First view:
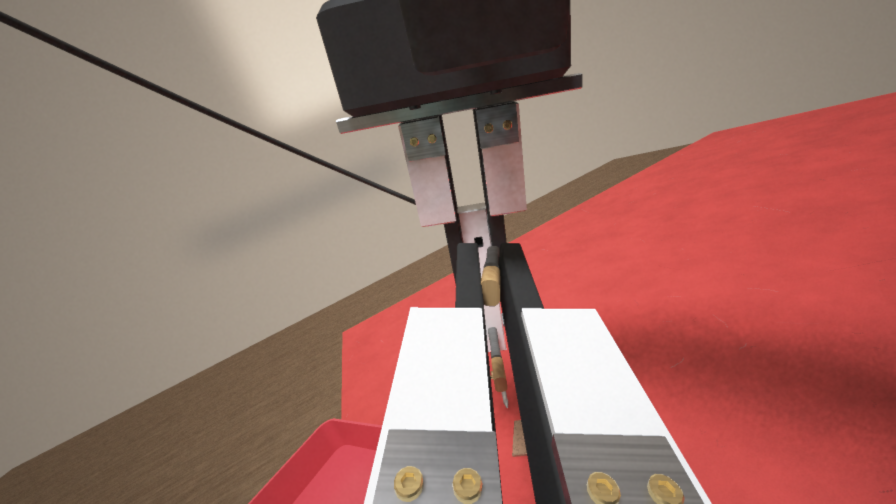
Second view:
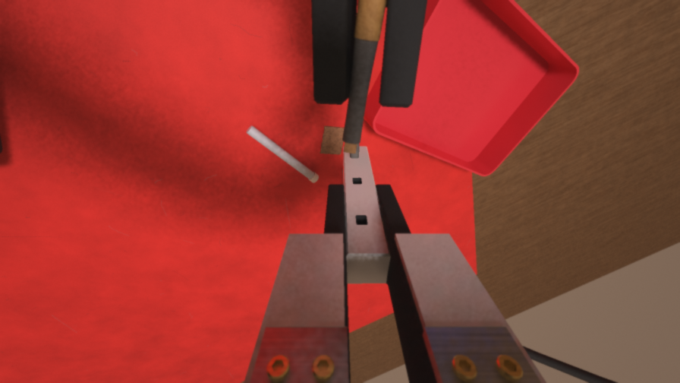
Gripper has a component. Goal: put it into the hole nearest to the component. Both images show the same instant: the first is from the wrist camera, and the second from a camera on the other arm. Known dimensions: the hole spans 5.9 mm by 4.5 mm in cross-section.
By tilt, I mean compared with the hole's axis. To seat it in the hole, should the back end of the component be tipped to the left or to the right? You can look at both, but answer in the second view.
left

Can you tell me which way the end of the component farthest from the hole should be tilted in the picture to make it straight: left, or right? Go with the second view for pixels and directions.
Left

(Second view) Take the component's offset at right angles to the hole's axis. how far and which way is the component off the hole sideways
5.2 mm left

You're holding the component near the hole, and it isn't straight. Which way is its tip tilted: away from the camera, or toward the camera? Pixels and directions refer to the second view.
away

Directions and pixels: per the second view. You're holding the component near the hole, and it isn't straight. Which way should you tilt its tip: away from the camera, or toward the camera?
toward

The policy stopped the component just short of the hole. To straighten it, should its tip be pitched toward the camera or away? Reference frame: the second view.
Its tip should be pitched toward the camera.

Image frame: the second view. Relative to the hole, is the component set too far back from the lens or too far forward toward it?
Too far forward toward the lens, 3.8 mm.

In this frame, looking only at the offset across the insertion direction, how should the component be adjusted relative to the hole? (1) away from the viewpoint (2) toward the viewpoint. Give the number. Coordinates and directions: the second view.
1

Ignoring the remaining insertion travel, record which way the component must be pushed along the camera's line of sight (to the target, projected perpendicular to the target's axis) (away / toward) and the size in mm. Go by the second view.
Away, 3.8 mm
